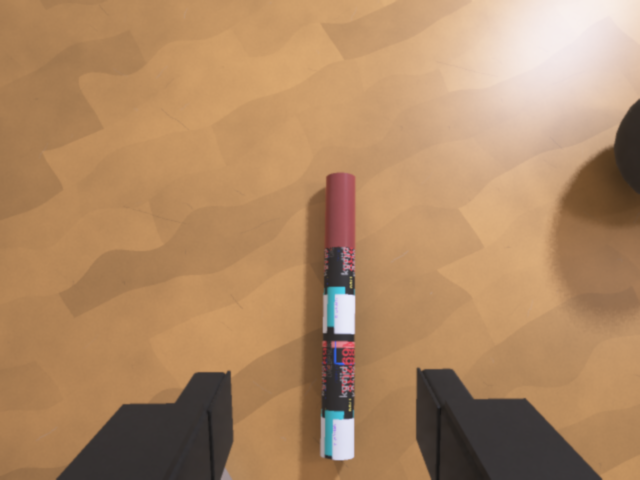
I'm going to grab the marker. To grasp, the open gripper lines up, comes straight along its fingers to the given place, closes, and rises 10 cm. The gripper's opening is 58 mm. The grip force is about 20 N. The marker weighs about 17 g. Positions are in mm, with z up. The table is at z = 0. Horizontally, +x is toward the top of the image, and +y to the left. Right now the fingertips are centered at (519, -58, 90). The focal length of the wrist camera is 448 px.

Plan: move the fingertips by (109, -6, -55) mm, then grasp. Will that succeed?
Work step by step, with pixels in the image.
Open fingertips: (275, 155) and (394, 153)
Their height above the table: 34 mm
Way in: clear.
Between the pads: nothing. They close 15 mm short of it.
Answer: No
